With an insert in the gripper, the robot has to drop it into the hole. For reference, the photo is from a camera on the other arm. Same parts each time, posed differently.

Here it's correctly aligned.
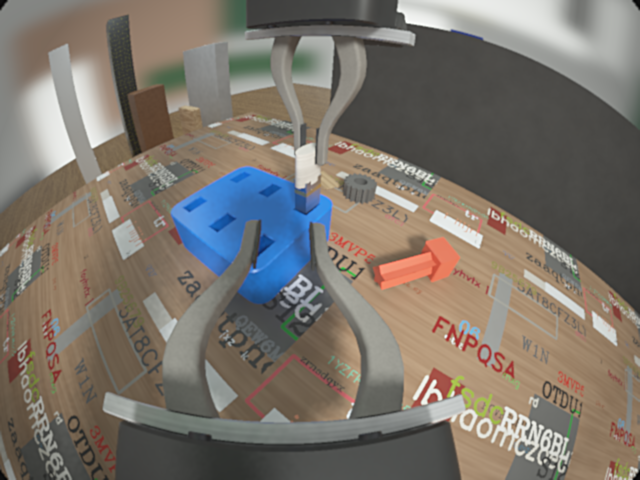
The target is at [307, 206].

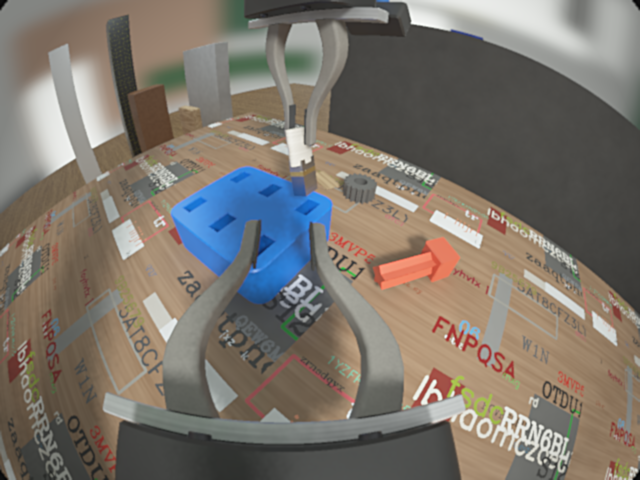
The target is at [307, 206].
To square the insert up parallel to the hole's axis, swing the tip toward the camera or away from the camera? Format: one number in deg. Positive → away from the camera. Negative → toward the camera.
+15
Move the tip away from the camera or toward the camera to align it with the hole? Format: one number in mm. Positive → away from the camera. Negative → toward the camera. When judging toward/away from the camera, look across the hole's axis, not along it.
-1
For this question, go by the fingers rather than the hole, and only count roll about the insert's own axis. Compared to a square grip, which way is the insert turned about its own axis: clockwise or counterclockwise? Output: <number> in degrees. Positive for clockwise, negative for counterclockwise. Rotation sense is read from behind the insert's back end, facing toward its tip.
-17
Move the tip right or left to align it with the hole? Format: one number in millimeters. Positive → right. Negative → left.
+1
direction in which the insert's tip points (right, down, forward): [0.11, 0.86, 0.49]
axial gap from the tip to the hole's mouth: 11 mm

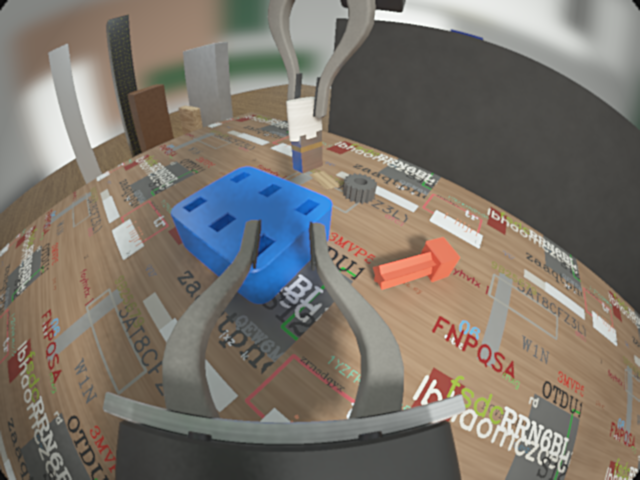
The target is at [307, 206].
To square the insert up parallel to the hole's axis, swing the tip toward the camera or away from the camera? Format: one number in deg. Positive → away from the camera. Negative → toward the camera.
+4
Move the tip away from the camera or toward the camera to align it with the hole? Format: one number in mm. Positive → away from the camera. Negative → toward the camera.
0
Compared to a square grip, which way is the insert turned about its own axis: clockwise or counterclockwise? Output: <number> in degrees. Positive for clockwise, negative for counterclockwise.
+18
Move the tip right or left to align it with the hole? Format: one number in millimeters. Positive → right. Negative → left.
0
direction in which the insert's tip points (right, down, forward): [0.03, 0.75, 0.66]
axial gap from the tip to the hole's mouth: 31 mm

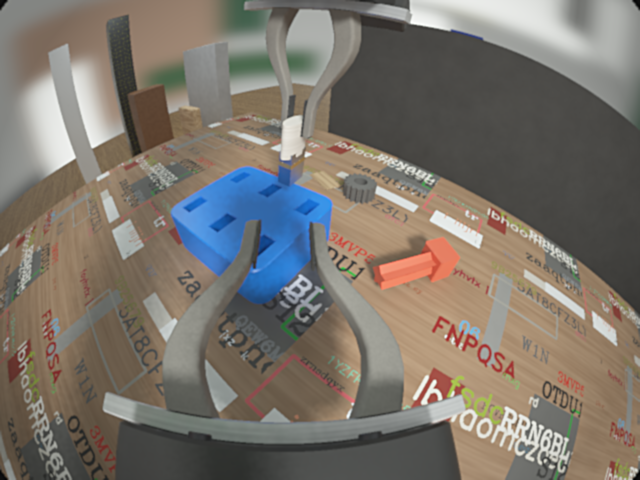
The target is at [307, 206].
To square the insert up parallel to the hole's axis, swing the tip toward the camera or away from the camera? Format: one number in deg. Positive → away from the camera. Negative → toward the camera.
-4
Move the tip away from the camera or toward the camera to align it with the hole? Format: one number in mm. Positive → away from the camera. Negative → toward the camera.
-9
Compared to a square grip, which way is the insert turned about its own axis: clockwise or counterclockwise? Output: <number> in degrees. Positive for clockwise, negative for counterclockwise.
-7
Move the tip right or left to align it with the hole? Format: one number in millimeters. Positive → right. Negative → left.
+12
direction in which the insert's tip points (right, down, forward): [-0.15, 0.66, 0.74]
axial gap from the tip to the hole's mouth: 17 mm

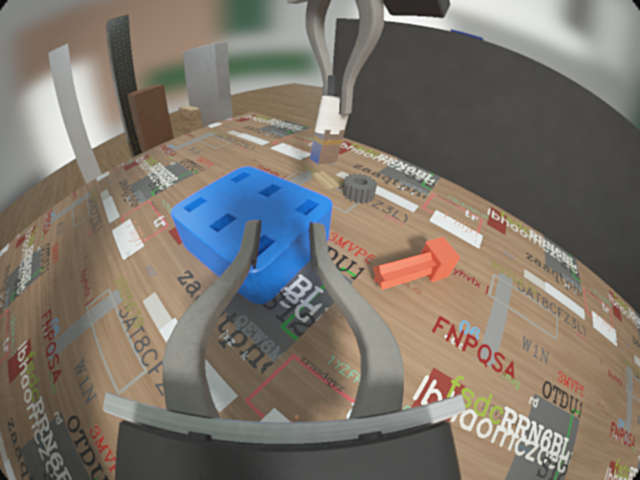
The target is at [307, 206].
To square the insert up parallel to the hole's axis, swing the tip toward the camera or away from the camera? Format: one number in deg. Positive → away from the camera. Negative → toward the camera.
+5
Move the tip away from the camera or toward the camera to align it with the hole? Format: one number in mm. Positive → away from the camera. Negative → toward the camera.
-13
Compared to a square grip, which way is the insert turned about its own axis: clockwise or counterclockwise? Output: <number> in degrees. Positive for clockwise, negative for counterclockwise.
0
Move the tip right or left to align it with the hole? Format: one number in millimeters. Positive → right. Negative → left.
-9
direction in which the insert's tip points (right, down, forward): [-0.20, 0.76, 0.62]
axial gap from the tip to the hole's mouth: 30 mm

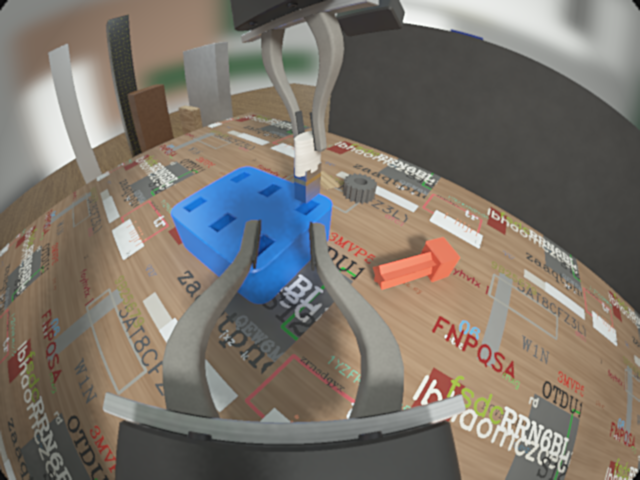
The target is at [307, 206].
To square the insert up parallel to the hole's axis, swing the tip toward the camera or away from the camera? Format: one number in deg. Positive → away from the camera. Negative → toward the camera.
0
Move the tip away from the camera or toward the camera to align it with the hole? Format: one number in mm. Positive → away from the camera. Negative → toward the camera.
0
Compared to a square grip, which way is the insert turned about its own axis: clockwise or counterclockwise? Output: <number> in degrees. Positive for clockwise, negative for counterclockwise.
-11
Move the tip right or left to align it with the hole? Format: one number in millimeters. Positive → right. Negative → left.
0
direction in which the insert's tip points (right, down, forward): [-0.04, 0.72, 0.70]
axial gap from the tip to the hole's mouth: 9 mm
